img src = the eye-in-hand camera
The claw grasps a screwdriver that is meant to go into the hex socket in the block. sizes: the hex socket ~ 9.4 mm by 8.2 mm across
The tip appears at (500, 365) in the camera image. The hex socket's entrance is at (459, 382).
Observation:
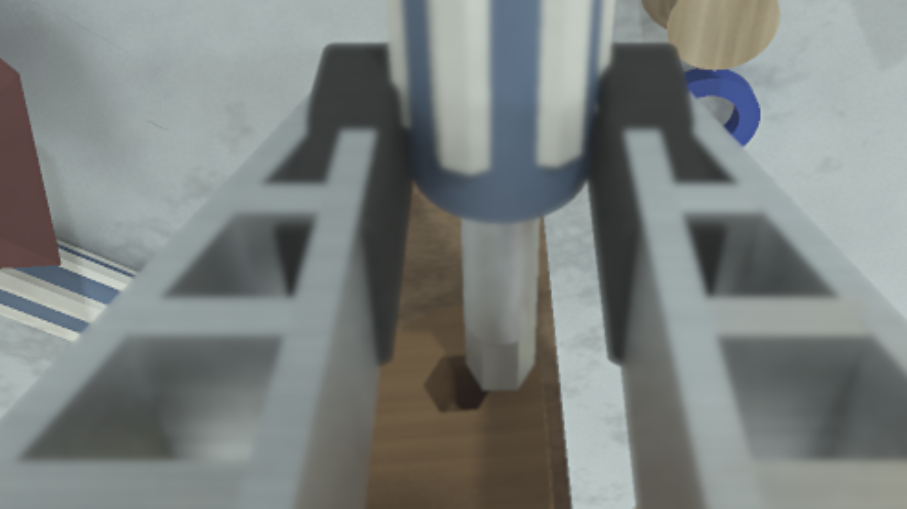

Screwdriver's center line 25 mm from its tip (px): (500, 226)
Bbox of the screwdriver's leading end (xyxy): [472, 344, 527, 388]
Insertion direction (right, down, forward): [0.09, 0.83, 0.55]
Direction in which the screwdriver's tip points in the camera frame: [0.00, 0.82, 0.57]
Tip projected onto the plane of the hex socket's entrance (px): (501, 376)
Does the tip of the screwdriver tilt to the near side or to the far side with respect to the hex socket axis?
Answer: Far side
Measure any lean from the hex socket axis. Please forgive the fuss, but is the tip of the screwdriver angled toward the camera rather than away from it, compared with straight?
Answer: No
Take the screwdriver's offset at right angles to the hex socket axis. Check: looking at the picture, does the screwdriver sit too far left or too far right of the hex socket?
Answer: Too far right
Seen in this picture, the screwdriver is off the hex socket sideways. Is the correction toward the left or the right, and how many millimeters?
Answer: Toward the left, 5 mm
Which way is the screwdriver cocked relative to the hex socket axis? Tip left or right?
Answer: Left
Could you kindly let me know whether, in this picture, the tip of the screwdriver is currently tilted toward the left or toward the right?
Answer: The tip is tilted toward the left.
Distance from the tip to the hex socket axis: 0.005 m
